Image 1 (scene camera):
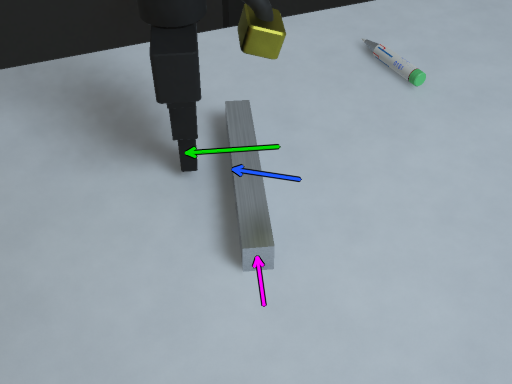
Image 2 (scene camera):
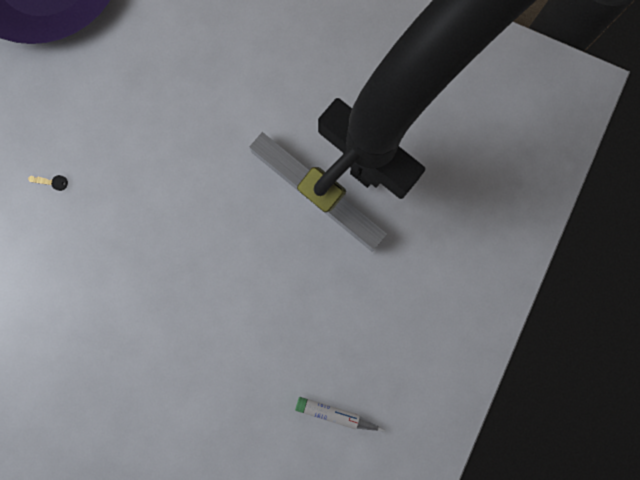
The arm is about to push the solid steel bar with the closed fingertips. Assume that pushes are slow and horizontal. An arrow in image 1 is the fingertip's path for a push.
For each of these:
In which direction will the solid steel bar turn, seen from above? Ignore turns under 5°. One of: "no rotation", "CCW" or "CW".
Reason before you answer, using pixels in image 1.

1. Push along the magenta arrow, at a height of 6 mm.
Center of mass: (246, 175)
Path: (263, 304) to (257, 257)
The line of the push goes through the center of mass.
That leaves almost no lever to turn it.
Answer: no rotation
